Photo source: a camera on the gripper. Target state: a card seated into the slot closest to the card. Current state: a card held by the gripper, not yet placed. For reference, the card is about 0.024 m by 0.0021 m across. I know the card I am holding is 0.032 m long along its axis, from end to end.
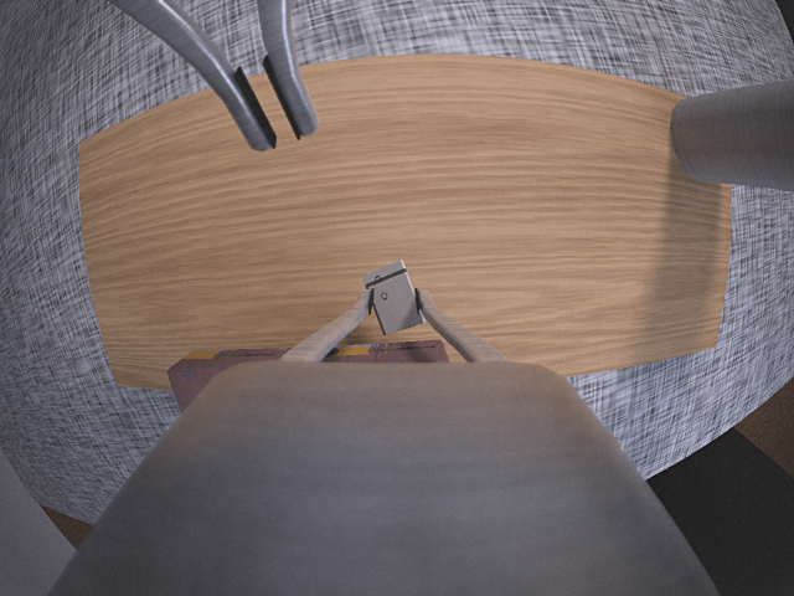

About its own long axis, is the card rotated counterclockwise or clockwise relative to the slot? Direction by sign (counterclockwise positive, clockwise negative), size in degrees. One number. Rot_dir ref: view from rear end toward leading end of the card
-27.0
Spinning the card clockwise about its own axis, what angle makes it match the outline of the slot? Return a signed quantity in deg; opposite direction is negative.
-27.0
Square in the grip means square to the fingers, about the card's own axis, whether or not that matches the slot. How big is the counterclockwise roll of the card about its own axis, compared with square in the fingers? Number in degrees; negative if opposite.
-30.0
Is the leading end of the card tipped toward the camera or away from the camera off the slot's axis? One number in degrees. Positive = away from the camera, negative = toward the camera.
-13.2
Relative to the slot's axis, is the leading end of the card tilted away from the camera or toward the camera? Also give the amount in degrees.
13.2° toward
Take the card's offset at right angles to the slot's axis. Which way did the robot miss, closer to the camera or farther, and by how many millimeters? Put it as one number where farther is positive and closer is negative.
+6.8 mm
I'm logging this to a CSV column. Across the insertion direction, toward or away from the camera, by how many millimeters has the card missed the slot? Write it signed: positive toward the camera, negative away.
-6.8
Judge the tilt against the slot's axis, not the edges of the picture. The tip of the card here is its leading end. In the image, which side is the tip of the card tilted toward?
Right
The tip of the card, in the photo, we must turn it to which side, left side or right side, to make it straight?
left
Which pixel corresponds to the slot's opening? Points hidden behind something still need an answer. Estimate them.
[408, 347]
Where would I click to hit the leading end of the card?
[404, 329]
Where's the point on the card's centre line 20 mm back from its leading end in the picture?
[389, 291]
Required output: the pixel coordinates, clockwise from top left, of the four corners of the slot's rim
[382, 348], [433, 344], [434, 347], [382, 350]
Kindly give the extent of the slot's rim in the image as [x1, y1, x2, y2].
[382, 344, 434, 350]
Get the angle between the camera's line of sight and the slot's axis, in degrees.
67.2
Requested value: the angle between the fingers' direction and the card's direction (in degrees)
105.6
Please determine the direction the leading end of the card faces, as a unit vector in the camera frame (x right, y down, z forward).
[0.35, 0.94, 0.01]
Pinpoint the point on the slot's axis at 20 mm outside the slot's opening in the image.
[405, 307]
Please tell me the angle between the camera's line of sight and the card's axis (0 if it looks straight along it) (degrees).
83.9
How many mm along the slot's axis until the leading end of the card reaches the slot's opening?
7.2 mm
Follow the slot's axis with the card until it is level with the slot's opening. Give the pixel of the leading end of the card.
[404, 342]
